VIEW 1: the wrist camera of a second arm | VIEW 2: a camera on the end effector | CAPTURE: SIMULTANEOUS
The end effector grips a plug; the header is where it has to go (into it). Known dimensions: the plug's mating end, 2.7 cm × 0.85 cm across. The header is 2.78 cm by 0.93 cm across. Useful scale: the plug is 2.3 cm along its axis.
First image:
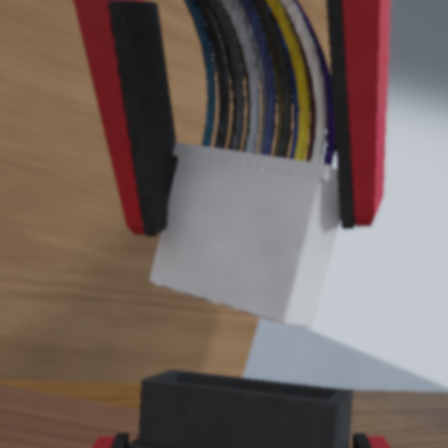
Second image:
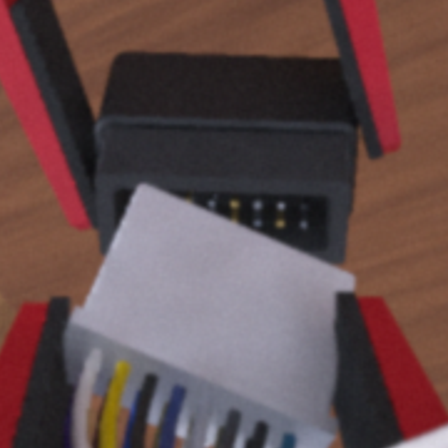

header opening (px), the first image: (248, 385)
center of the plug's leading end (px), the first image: (227, 304)
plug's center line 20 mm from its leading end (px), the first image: (258, 176)
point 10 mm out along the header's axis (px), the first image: (252, 323)
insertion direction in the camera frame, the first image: [-0.06, 1.00, 0.06]
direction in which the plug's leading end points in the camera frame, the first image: [-0.24, 0.97, 0.07]
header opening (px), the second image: (222, 220)
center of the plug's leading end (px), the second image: (237, 251)
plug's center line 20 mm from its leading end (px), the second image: (194, 384)
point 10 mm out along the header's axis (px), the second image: (218, 273)
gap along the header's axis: 13 mm
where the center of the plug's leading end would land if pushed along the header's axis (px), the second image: (241, 181)
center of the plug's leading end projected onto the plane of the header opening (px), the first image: (222, 389)

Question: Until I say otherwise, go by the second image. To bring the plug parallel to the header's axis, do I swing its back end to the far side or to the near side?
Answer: near side

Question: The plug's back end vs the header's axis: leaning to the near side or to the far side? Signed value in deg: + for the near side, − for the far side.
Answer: -3

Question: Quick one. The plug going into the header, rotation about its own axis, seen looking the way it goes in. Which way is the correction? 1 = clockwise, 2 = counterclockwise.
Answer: 2

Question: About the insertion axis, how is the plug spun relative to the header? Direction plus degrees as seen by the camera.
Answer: CW 20°

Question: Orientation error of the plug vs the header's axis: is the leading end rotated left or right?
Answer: right

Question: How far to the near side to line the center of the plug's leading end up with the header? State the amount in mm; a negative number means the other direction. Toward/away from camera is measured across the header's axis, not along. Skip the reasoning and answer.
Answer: -6

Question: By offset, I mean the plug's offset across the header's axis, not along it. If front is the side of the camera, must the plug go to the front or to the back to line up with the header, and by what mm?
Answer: To the back, 6 mm.

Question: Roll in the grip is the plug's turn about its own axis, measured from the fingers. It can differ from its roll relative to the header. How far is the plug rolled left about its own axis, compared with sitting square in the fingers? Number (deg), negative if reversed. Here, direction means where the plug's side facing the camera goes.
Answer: -20

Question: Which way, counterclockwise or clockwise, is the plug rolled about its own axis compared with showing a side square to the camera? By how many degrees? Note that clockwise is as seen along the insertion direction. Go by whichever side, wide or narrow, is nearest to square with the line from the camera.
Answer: clockwise, 8 degrees
